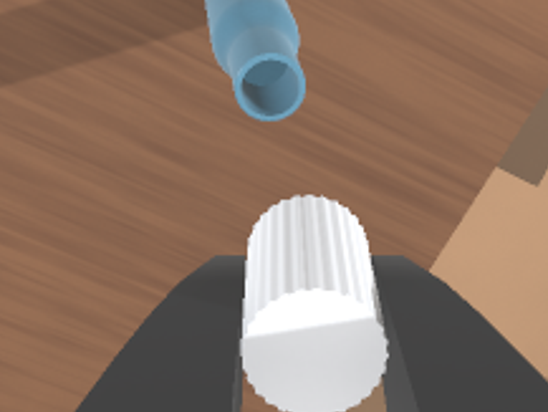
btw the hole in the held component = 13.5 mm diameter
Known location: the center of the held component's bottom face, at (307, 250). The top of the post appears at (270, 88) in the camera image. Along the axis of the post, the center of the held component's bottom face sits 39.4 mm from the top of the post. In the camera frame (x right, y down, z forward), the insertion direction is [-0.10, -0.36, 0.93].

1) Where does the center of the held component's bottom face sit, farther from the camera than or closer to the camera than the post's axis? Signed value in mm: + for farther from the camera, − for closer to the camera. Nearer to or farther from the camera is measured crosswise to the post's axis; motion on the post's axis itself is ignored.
12
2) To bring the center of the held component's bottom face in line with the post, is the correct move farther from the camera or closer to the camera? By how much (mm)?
Closer, 12 mm
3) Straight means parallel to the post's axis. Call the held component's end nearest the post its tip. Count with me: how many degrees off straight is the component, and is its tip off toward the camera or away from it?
4 degrees, away from the camera.
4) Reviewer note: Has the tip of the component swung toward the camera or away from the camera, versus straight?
The tip has swung 4° away from the camera.
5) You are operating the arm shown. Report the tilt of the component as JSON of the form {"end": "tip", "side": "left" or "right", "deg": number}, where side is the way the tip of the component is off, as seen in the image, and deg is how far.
{"end": "tip", "side": "right", "deg": 5}
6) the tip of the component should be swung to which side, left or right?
left
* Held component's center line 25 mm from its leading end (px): (313, 338)
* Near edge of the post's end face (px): (260, 55)
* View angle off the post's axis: 19 degrees
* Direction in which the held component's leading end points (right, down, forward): [0.00, -0.33, 0.94]
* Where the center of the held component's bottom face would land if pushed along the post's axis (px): (279, 150)
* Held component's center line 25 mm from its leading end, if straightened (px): (334, 345)
